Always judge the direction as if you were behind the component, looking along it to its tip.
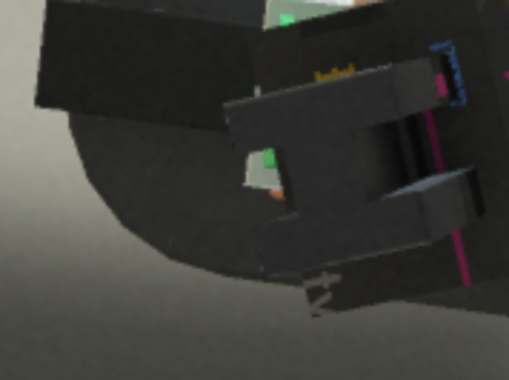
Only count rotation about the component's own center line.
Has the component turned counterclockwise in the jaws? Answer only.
No
